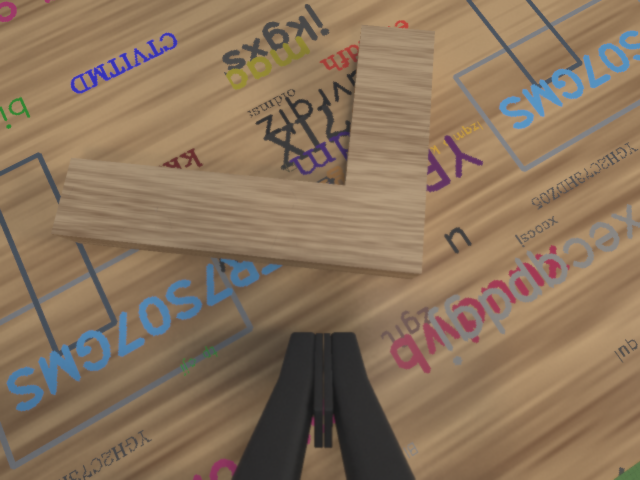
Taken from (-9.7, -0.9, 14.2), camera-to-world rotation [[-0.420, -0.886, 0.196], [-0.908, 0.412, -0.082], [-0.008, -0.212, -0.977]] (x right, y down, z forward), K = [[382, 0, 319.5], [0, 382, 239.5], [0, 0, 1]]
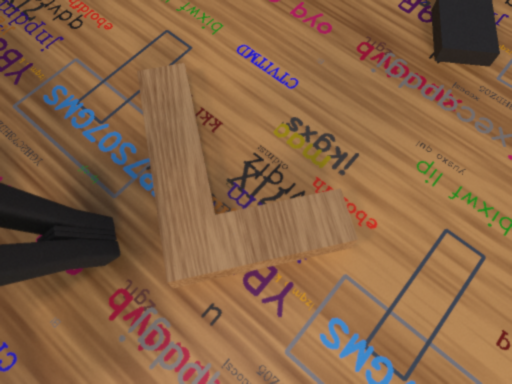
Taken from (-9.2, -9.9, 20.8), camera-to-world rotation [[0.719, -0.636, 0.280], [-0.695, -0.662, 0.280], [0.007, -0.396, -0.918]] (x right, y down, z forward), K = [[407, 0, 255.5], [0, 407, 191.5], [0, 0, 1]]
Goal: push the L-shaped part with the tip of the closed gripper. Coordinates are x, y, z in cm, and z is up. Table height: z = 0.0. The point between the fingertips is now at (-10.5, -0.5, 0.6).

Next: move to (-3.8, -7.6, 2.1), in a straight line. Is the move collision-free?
No.
